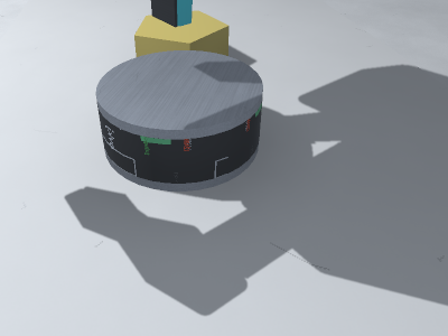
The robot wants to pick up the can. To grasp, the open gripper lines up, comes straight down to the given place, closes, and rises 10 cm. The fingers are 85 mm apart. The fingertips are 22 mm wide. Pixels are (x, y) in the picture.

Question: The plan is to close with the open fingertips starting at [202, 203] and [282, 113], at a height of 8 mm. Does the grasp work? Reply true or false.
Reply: false
